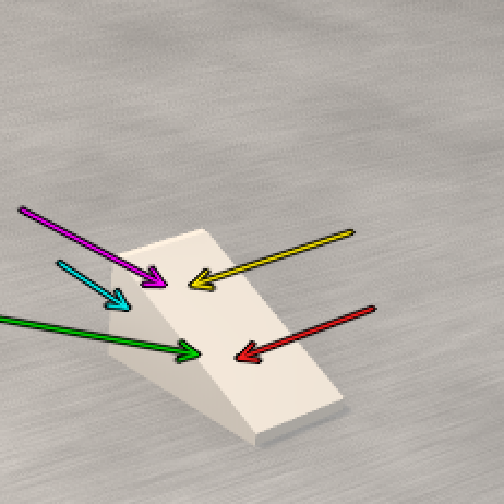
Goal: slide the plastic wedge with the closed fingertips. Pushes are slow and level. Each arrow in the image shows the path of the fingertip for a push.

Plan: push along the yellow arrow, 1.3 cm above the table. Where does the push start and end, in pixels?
From [351, 232] to [192, 285]

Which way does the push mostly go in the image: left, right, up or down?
left

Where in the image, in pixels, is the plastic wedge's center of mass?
[206, 336]

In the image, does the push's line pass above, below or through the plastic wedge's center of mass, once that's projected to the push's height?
Above it

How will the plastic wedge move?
It slides, and turns counterclockwise by about 35° (seen from above).
